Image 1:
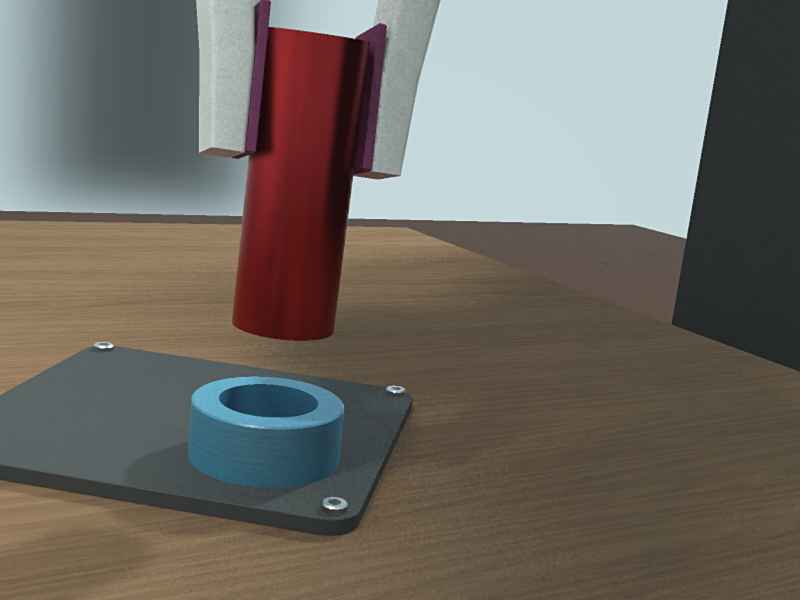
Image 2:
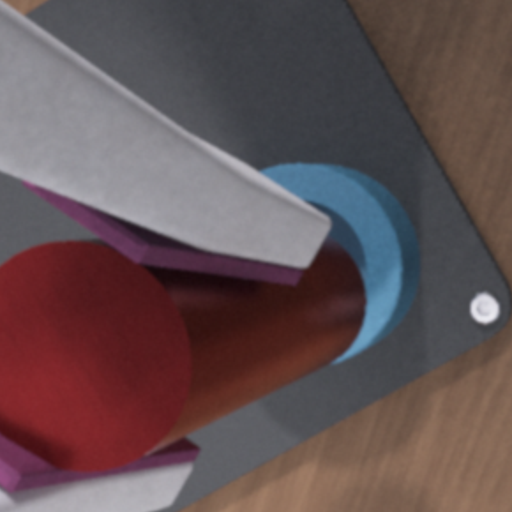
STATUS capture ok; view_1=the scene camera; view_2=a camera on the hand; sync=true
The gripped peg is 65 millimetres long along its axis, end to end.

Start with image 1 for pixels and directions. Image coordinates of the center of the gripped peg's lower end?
[283, 326]
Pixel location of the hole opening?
[268, 400]
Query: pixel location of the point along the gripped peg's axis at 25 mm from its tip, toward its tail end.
[295, 218]
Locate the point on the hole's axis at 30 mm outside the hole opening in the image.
[278, 277]
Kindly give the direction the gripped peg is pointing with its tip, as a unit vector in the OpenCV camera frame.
[-0.13, 0.97, 0.21]
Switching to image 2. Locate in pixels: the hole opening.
[301, 267]
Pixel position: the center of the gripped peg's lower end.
[294, 299]
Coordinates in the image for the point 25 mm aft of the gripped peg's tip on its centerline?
[233, 315]
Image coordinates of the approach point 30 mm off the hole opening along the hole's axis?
[232, 284]
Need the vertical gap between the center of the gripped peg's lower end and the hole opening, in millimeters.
20.2
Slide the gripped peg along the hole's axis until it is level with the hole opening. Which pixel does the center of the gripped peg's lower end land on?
[334, 286]
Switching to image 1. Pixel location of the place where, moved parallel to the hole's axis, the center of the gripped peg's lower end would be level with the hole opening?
[276, 409]
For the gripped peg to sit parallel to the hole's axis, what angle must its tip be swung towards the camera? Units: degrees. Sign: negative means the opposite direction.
-0.4
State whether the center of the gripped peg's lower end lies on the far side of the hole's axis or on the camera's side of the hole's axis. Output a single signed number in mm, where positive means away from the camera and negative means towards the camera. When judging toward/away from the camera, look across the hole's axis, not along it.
-6.5
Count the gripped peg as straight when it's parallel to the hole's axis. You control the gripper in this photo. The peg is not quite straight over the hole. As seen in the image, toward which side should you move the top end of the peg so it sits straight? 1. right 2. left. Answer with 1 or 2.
2
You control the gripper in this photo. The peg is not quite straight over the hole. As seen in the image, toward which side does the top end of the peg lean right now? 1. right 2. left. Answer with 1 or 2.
1
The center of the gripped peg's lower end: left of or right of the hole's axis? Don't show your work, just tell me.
right
